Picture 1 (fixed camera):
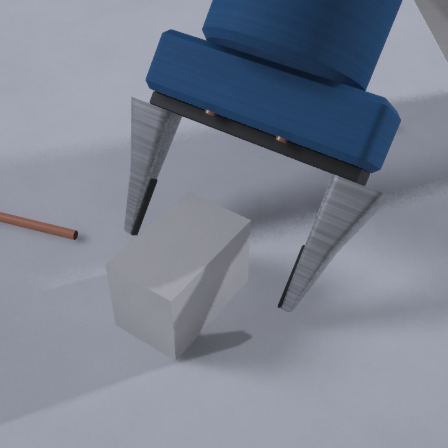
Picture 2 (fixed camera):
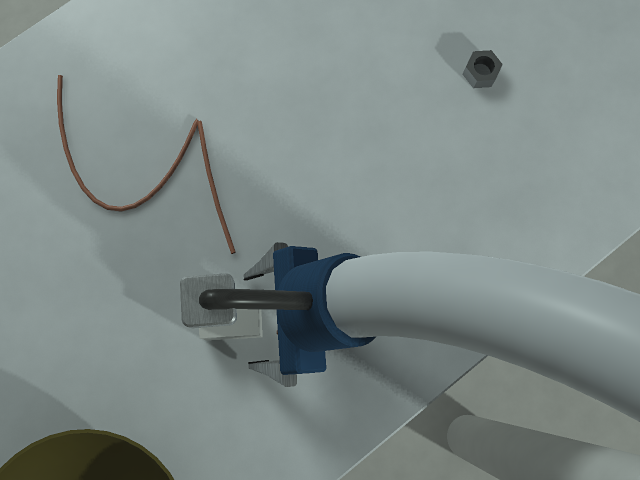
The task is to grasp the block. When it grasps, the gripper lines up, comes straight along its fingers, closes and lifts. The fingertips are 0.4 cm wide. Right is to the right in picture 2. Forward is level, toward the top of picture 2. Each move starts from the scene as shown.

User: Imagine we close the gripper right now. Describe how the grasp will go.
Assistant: It's held firmly, and lifts cleanly.

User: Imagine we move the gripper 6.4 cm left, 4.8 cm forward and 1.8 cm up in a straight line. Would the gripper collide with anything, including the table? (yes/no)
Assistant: yes

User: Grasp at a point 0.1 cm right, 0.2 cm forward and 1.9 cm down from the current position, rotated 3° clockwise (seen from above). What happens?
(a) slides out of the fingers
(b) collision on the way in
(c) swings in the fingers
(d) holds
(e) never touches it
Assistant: b

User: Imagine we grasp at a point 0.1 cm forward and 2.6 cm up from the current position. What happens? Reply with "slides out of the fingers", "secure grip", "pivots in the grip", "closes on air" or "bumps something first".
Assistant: secure grip

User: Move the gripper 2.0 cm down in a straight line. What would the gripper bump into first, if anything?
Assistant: The table

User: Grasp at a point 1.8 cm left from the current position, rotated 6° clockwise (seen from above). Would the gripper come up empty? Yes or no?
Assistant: No

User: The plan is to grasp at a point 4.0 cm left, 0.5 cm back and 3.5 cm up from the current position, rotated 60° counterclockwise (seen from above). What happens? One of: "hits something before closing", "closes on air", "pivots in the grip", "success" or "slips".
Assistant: closes on air

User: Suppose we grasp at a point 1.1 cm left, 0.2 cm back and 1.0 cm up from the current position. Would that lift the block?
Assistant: Yes

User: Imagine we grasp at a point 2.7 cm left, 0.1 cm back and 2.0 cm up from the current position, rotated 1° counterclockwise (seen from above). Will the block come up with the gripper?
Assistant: Yes

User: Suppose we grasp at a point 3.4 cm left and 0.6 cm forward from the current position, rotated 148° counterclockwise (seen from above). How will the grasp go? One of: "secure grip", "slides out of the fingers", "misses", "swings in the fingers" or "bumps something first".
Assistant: slides out of the fingers

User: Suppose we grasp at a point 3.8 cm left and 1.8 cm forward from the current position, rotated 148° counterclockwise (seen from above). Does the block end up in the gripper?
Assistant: No.

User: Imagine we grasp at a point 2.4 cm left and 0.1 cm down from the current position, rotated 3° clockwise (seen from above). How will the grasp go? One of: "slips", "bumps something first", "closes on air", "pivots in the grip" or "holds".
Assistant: holds
